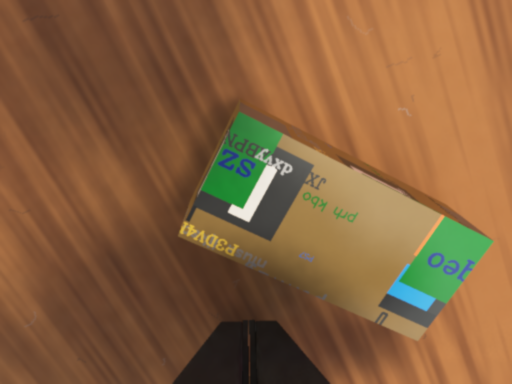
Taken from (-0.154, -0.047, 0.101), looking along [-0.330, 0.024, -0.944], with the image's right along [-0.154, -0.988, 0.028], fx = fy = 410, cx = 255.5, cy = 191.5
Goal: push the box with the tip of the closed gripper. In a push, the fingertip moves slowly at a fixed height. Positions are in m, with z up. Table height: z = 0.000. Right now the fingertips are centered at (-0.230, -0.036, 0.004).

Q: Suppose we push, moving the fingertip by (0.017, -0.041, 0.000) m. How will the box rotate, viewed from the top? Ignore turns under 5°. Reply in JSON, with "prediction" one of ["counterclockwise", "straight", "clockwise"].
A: {"prediction": "counterclockwise"}

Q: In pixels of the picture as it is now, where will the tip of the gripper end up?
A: (390, 259)

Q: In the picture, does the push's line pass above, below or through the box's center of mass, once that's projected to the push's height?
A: Below it
